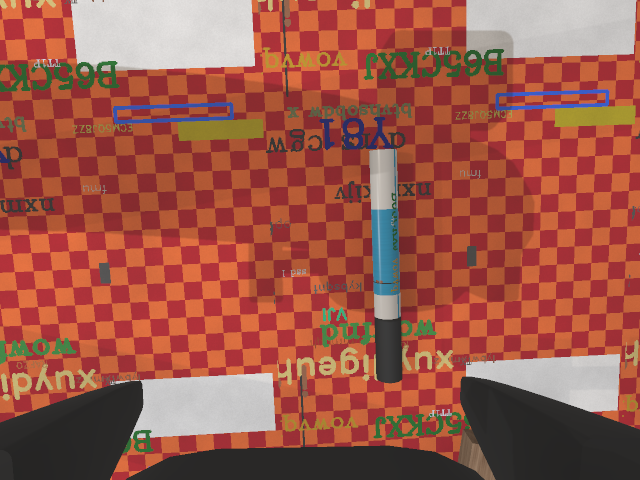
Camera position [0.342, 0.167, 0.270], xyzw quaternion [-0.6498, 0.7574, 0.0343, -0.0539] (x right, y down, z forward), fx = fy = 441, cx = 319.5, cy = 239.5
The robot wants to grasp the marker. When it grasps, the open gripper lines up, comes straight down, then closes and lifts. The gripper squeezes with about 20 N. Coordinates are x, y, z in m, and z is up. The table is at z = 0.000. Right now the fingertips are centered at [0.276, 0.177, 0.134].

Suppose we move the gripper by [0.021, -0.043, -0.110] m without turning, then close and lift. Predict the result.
The fingers miss it, and close on air.

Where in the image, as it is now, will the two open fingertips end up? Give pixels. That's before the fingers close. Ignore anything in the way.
[281, 255] and [461, 255]

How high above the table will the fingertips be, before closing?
0.024 m
